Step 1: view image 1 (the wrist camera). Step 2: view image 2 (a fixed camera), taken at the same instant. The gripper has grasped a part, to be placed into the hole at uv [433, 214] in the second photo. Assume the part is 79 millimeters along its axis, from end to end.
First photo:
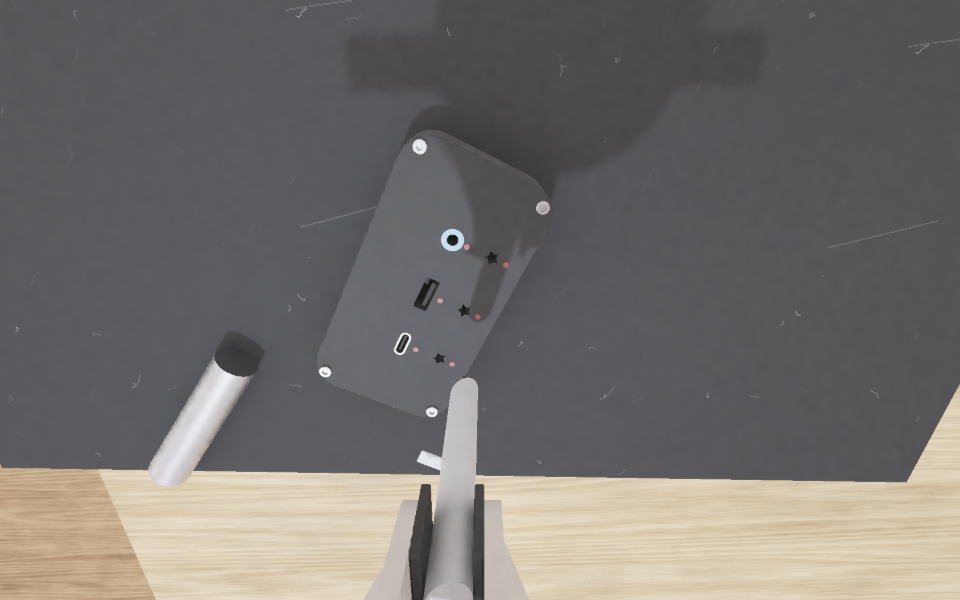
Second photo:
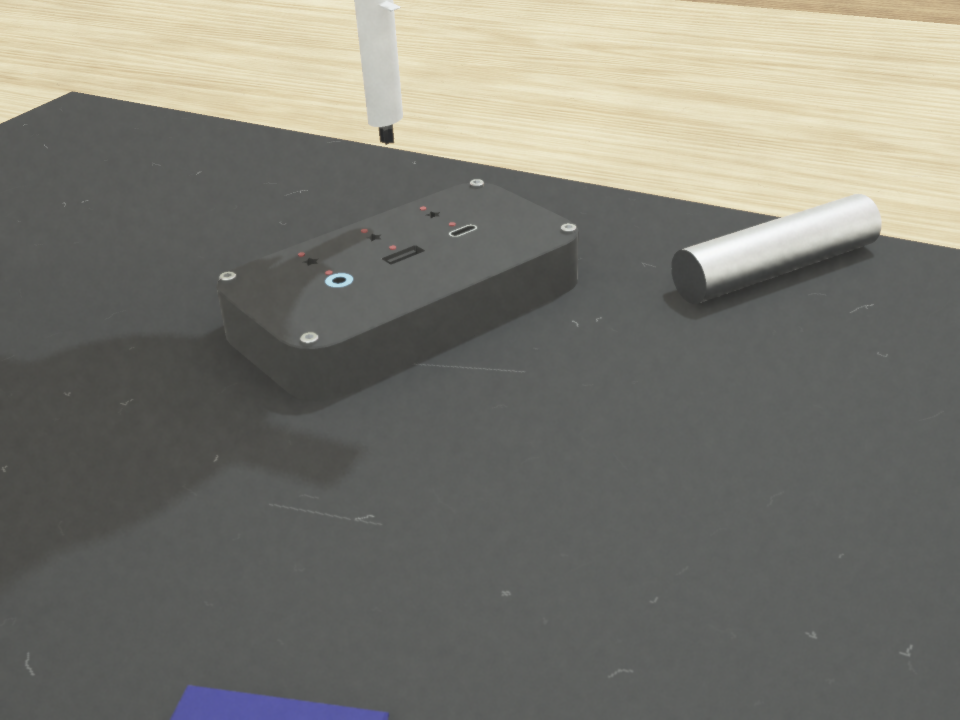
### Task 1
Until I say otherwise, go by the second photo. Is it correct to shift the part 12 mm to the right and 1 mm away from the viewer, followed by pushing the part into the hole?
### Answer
Not yet. Swing the part's tail end 4 degrees away from the viewer, pivoting on its tip. Then make that move, and push it straight in.
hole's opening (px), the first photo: [439, 358]
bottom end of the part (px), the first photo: [465, 381]
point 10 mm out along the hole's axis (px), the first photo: [437, 372]
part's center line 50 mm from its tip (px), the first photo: [456, 488]
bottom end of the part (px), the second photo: [387, 141]
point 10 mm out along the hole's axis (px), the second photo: [431, 185]
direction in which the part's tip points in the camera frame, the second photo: [0.04, 0.79, 0.61]
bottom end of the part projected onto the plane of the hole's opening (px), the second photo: [394, 218]
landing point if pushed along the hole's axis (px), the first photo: [465, 342]

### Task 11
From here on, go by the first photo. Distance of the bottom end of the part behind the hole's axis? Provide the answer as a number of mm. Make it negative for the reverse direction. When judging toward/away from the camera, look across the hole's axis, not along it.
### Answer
-8

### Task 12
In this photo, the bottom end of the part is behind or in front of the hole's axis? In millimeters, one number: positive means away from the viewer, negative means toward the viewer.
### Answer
-8

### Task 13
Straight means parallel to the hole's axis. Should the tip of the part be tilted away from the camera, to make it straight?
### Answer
No
